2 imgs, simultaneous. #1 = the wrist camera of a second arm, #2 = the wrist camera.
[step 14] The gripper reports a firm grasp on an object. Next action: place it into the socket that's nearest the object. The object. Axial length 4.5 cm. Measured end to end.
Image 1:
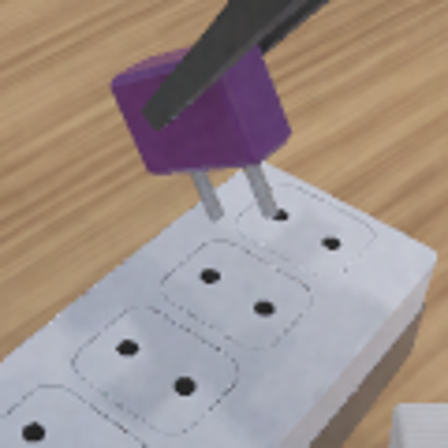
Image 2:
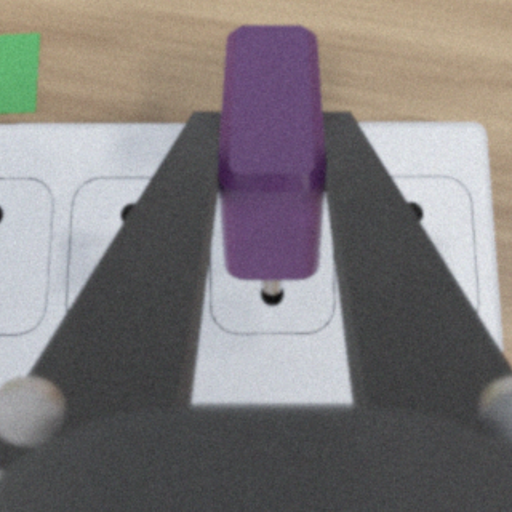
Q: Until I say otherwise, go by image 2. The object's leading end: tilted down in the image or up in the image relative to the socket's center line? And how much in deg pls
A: Down, 32 degrees
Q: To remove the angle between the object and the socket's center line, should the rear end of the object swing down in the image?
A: Yes
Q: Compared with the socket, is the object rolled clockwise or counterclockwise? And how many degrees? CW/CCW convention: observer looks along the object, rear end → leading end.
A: 0 degrees
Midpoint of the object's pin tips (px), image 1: [243, 217]
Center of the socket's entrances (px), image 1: [236, 291]
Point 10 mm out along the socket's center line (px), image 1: [239, 266]
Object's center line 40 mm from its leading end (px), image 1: [183, 72]
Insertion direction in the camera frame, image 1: [-0.09, 0.68, 0.73]
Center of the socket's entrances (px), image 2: [272, 253]
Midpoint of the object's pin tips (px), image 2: [271, 246]
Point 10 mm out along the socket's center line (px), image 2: [272, 251]
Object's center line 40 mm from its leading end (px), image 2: [271, 111]
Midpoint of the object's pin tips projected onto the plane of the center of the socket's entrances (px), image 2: [272, 252]
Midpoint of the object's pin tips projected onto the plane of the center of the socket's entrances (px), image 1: [236, 291]
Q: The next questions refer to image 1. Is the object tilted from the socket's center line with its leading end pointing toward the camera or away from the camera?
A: Toward
